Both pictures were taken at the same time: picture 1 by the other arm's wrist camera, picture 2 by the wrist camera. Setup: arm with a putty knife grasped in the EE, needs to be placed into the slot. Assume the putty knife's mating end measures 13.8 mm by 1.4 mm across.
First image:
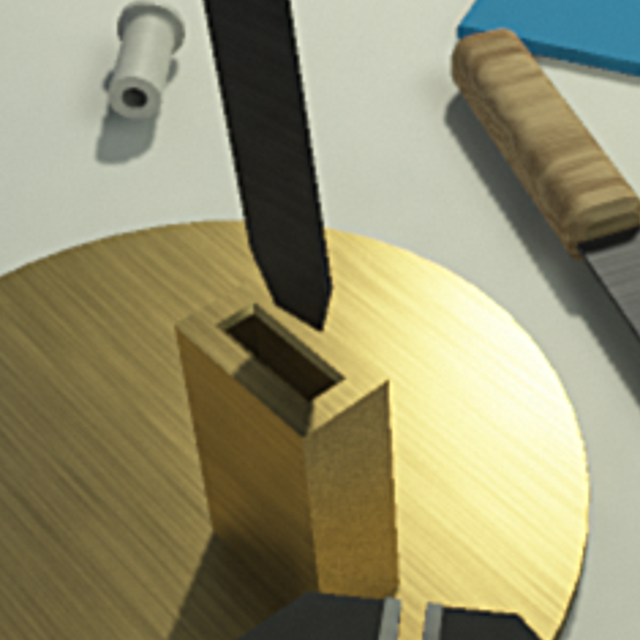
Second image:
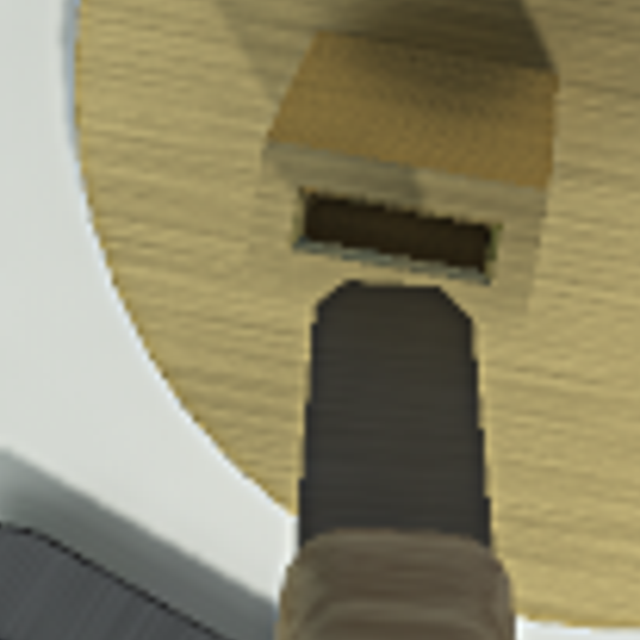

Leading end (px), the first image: (299,317)
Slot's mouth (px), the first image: (279,351)
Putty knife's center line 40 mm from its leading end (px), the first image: (252,41)
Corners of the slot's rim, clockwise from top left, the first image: (224,325), (252,308), (337,378), (308,397)
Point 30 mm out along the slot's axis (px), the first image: (256,163)
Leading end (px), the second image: (392,287)
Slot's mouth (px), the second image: (395,235)
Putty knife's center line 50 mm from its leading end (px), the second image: (394,531)
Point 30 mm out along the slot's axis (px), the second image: (364,353)
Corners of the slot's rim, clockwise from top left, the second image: (306,195), (492,228), (483,275), (298,242)
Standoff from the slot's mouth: 2.7 mm
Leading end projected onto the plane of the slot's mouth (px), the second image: (395,277)
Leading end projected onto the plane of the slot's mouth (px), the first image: (300,333)

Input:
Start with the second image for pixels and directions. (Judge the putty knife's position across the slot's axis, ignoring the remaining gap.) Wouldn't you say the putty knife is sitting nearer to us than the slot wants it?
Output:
No

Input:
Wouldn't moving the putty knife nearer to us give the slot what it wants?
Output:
Yes

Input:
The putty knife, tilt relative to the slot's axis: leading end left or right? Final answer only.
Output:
Left

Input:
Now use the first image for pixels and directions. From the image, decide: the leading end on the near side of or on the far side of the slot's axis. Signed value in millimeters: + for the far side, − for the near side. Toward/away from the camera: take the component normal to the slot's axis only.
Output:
2.7

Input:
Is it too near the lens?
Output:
No
